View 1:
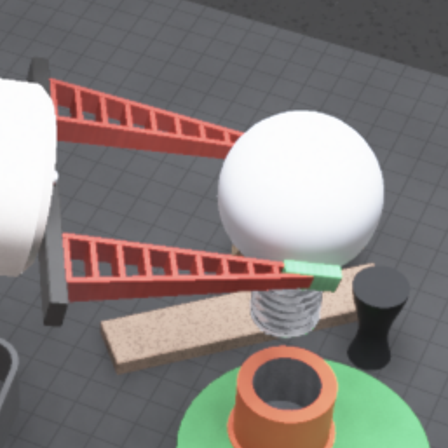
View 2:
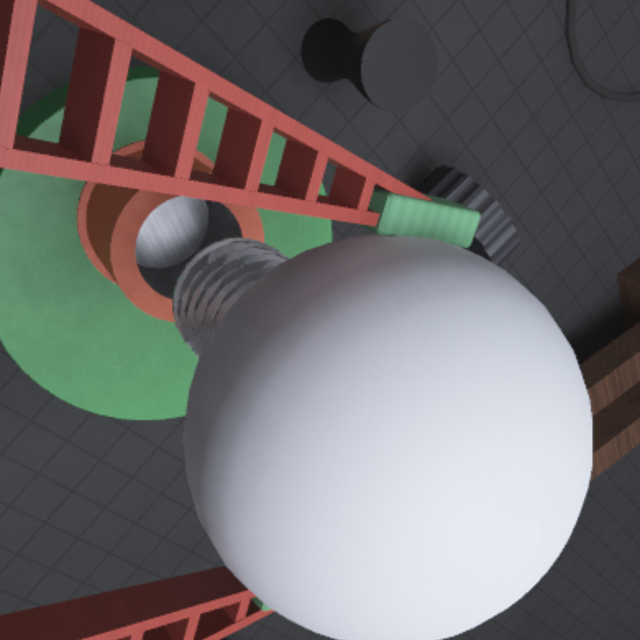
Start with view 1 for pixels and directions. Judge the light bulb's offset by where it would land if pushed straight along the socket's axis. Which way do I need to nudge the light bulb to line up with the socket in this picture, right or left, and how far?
Right, 4.3 mm

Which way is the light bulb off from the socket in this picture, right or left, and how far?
Left, 4.3 mm
